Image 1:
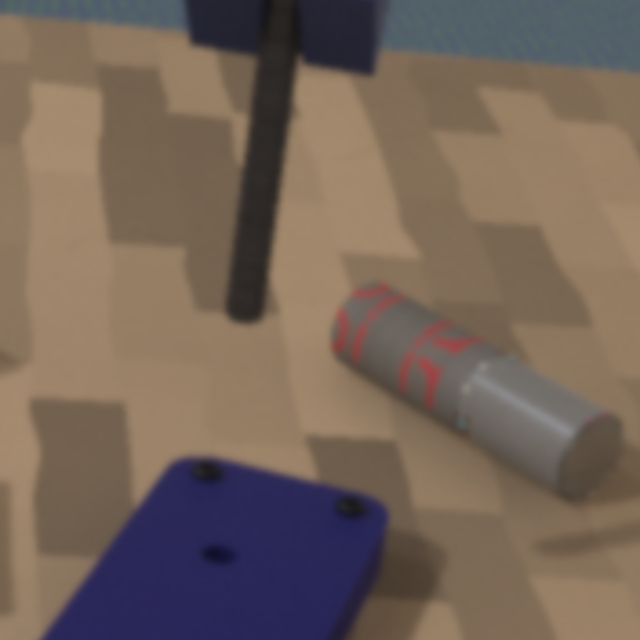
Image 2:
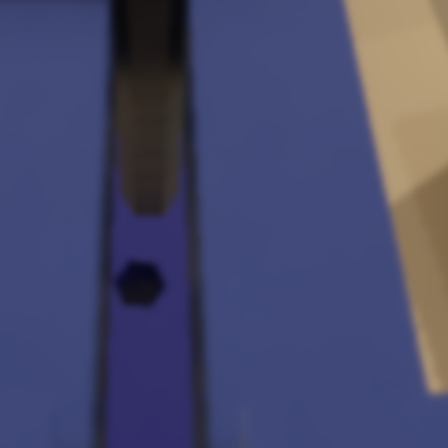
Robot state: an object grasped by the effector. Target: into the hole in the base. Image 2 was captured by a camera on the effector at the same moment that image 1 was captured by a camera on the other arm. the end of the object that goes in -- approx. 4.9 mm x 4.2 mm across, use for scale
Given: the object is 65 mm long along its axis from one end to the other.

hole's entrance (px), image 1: (219, 554)
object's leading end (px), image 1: (243, 318)
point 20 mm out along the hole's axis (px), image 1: (236, 417)
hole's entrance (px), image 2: (139, 283)
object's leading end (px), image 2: (149, 192)
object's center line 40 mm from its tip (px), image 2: (149, 36)
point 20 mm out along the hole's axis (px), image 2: (138, 216)
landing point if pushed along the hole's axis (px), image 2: (150, 305)
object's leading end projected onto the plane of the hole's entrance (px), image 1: (215, 545)
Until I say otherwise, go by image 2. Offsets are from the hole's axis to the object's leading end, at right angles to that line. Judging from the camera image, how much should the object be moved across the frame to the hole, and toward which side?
1 mm toward the left
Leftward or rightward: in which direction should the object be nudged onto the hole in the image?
Leftward
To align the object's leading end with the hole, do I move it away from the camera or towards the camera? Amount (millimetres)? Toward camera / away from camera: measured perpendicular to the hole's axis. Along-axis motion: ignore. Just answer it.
away, 2 mm
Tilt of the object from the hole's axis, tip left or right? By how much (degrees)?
0°
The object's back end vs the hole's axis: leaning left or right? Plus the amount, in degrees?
0°
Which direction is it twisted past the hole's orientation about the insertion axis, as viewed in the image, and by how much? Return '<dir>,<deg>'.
counterclockwise,7
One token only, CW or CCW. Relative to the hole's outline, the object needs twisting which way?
CW
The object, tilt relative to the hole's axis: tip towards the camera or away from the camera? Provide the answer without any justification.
away
